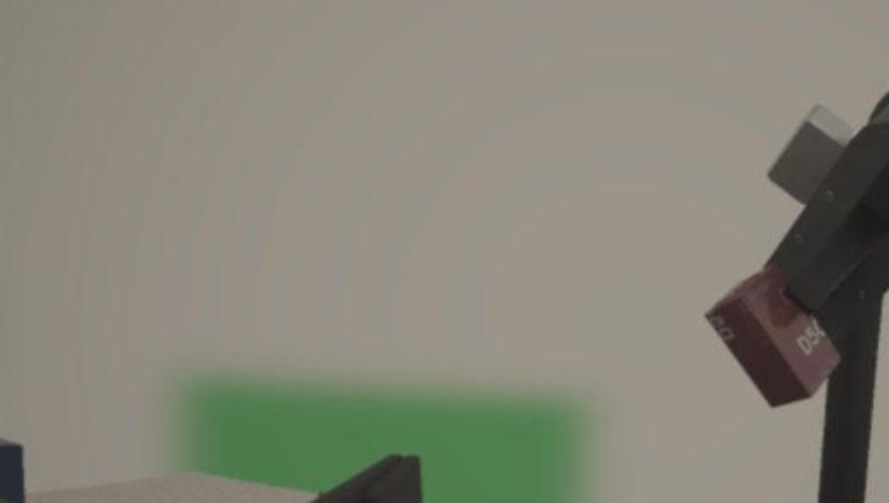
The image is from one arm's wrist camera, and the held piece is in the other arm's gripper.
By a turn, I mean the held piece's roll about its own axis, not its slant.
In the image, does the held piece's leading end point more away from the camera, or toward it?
Toward
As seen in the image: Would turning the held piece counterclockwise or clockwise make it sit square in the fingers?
Counterclockwise
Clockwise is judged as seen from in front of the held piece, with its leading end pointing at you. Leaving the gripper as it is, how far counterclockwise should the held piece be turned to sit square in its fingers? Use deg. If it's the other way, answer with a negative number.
19
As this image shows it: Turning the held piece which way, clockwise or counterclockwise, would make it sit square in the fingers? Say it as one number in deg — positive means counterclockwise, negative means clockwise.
19
